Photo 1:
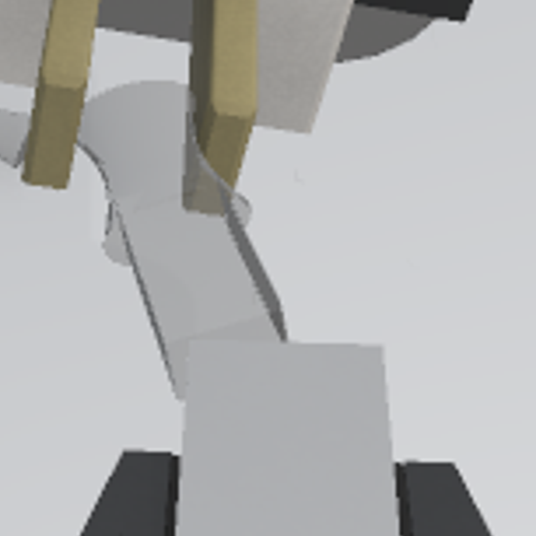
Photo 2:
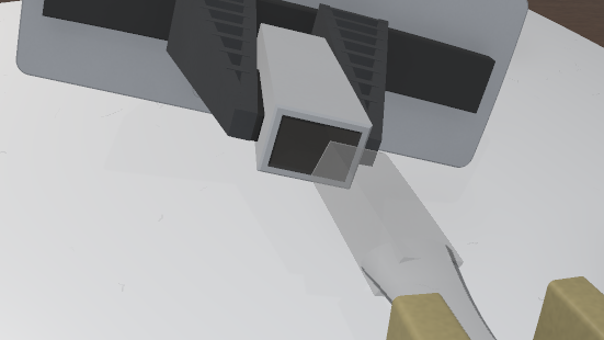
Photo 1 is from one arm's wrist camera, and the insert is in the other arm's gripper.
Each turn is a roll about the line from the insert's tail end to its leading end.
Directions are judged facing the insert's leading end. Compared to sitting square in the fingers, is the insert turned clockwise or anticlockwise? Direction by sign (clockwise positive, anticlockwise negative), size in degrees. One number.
-22

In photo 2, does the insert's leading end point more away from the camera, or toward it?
away
